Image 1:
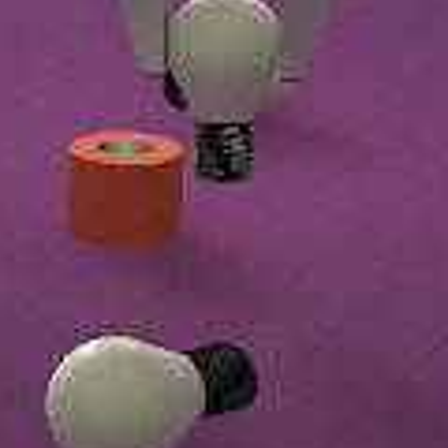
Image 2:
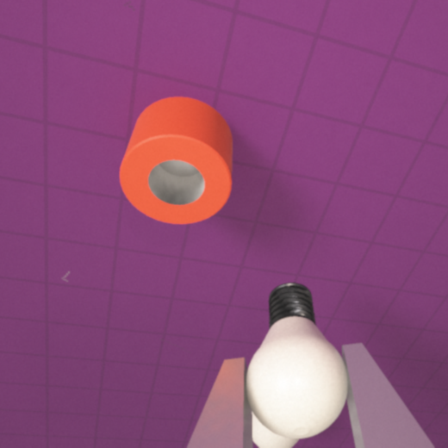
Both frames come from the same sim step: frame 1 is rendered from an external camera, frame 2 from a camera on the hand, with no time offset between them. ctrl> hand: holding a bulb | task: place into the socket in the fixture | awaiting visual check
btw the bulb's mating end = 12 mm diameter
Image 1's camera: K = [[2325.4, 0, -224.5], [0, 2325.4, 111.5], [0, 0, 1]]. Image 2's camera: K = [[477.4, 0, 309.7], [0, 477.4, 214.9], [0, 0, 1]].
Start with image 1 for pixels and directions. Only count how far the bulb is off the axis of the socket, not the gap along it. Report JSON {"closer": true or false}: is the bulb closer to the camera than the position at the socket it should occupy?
{"closer": true}

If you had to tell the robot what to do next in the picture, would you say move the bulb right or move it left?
I'd say move it left.

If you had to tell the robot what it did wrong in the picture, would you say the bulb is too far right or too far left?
I'd say it's too far right.
